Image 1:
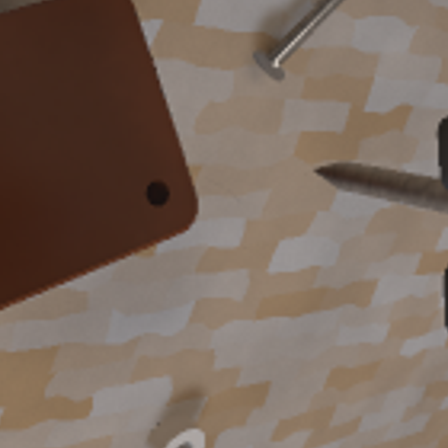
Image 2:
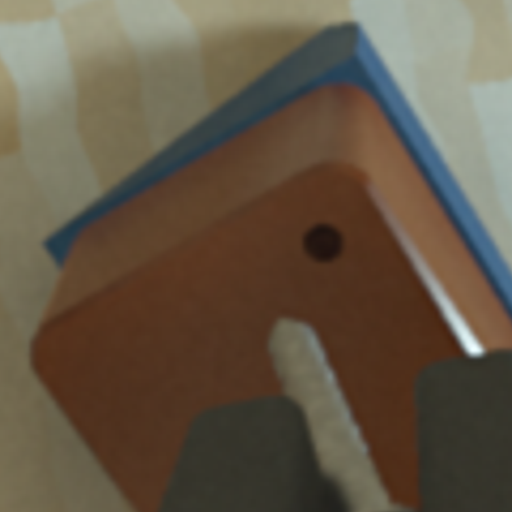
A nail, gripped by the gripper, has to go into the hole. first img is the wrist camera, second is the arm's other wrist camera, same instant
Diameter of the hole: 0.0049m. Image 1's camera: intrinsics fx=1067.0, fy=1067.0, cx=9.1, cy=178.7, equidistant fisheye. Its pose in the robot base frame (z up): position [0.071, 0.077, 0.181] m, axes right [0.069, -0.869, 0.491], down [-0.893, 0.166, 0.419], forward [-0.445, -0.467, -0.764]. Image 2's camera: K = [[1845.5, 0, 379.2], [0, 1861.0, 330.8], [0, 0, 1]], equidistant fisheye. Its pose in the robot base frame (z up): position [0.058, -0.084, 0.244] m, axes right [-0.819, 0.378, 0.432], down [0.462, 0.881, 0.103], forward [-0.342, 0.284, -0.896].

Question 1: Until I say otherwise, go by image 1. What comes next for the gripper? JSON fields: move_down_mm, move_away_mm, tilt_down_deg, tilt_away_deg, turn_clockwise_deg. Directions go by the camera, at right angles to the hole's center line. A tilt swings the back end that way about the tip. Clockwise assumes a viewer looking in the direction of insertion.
{"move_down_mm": 0.8, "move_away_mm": -6.7, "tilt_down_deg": -11, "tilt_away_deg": 1, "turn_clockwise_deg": 0}
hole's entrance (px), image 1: [157, 193]
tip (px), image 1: [315, 170]
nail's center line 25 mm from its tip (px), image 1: [429, 192]
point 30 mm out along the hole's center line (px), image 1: [254, 182]
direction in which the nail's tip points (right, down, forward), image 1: [-0.38, -0.13, 0.91]
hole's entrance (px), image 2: [323, 243]
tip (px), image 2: [282, 320]
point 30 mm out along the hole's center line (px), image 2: [314, 349]
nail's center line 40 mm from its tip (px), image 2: [356, 501]
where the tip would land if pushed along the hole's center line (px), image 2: [298, 192]
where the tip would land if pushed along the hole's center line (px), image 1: [188, 185]
